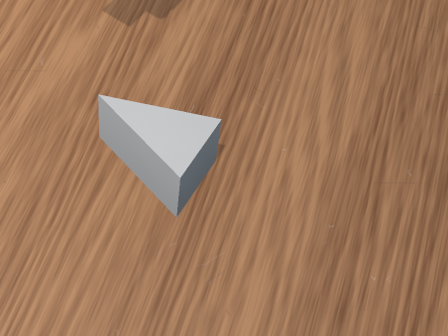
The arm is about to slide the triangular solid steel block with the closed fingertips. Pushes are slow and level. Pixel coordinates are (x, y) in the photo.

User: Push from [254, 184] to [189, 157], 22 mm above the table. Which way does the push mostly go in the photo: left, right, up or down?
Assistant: left

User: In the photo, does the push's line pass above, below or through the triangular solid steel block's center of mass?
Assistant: Through it

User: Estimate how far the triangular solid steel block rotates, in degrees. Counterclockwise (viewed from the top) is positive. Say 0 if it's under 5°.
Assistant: 0
